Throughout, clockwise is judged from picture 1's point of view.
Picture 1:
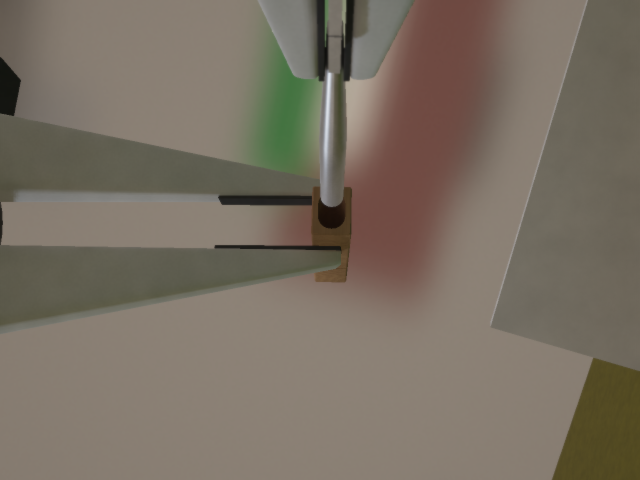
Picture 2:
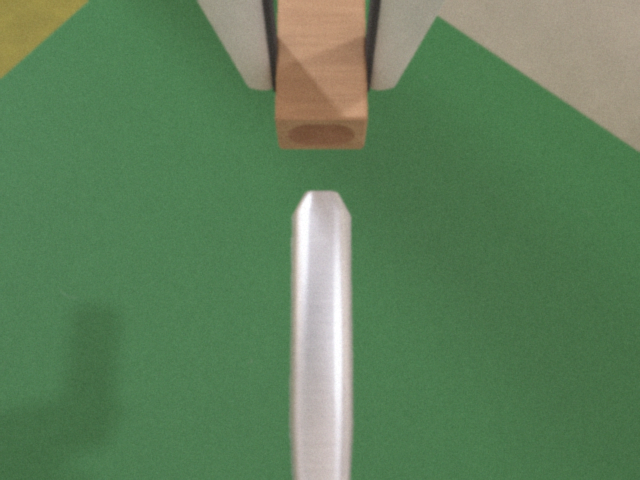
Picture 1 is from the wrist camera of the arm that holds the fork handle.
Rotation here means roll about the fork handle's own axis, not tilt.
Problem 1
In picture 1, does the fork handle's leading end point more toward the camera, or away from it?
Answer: away
